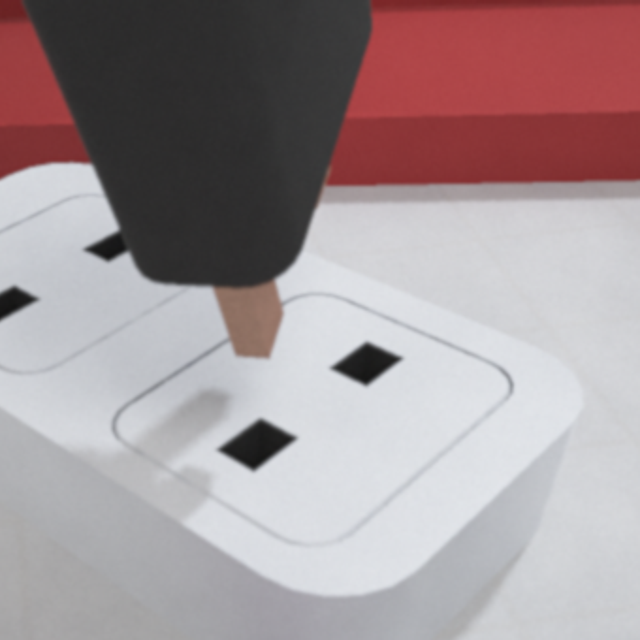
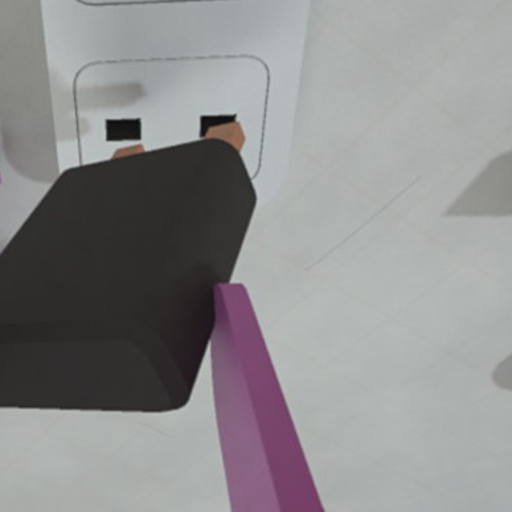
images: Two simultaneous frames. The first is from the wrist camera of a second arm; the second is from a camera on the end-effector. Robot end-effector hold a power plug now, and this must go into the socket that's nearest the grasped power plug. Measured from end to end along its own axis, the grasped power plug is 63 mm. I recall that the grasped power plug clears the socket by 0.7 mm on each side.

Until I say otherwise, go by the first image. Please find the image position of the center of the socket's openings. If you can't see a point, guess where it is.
x=314, y=401
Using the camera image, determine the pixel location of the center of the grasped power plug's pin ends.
x=285, y=262
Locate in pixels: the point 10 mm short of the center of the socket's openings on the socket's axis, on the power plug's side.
x=321, y=333
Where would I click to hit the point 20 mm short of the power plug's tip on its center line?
x=251, y=120
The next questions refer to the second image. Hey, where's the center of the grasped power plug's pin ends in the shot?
x=178, y=142
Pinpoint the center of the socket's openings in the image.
x=170, y=128
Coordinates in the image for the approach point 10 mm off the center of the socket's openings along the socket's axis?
x=173, y=150
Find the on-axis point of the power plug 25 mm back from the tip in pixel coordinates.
x=139, y=214
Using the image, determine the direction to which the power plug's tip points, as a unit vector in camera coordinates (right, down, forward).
[0.37, -0.57, 0.73]
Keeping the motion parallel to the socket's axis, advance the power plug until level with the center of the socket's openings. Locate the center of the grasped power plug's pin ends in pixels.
x=172, y=104
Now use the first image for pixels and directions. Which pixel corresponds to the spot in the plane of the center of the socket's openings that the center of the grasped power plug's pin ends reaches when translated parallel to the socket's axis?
x=277, y=380
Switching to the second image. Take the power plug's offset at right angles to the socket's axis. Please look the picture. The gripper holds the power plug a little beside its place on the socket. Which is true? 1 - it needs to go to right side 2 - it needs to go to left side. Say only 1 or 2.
2
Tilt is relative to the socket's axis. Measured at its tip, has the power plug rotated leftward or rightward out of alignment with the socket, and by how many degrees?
Rightward, 21°
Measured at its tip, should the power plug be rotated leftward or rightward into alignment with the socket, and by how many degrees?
Leftward, 21°
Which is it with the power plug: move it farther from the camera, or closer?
Move it farther from the camera, 6.1 mm.
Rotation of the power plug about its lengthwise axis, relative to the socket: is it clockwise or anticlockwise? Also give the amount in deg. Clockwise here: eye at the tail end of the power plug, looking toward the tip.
anticlockwise, 23°
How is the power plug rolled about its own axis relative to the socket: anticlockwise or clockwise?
anticlockwise
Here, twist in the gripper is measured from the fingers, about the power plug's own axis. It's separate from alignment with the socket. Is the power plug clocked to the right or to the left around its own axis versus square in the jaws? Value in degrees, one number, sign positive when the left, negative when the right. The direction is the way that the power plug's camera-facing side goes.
24
